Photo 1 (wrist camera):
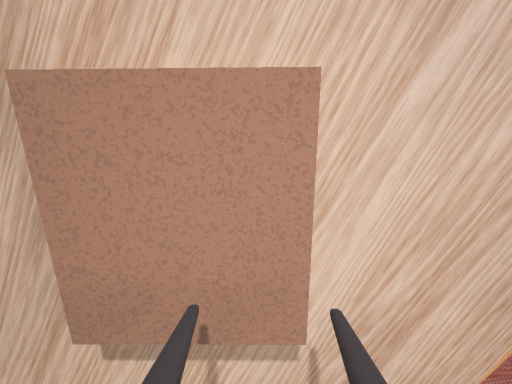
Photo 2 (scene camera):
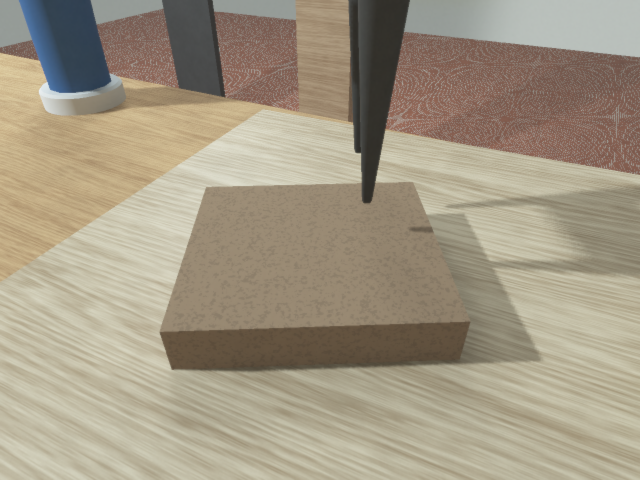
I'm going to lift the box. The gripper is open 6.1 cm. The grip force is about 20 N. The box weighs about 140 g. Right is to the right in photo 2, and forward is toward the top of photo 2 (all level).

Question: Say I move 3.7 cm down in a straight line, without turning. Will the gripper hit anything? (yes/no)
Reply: yes
